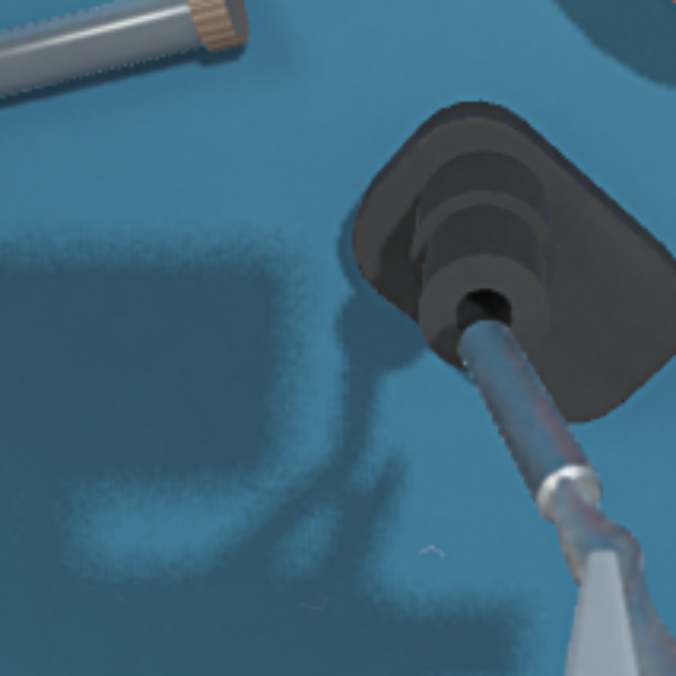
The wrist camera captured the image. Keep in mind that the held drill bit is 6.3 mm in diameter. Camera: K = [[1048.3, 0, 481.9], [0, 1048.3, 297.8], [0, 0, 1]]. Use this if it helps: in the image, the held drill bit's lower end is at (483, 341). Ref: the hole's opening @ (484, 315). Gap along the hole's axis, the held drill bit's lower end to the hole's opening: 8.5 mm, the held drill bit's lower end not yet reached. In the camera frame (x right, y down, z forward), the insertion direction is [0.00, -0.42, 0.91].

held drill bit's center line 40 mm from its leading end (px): (616, 577)
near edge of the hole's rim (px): (484, 288)
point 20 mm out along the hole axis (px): (484, 398)
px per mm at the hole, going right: 8.3
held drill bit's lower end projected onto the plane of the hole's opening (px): (483, 310)
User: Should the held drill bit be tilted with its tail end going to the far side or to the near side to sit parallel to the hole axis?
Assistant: near side
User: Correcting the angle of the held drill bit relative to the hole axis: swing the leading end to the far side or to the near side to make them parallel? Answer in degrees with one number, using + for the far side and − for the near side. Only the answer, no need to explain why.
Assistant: 3
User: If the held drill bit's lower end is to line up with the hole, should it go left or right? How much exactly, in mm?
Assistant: right, 0.1 mm
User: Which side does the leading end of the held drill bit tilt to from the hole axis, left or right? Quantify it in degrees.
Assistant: left, 16 degrees
